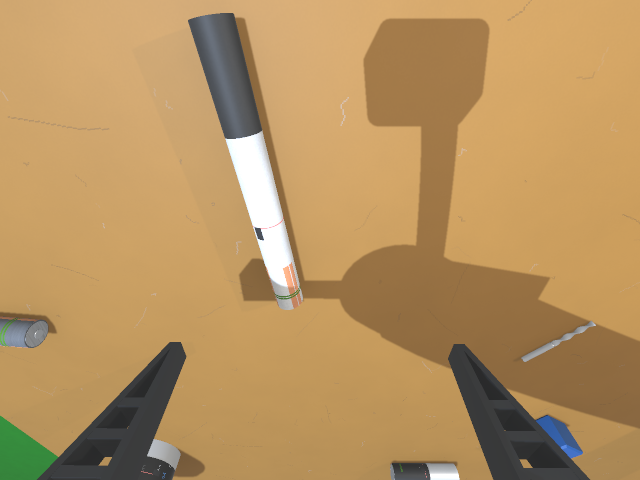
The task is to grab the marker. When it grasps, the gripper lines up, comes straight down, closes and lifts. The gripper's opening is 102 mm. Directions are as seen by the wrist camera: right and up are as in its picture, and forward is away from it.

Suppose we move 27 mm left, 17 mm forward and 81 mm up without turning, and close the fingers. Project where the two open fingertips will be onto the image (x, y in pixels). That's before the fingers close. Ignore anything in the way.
(140, 151) and (371, 153)

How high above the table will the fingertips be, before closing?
9 mm

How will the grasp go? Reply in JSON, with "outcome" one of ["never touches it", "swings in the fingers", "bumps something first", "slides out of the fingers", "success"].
{"outcome": "success"}
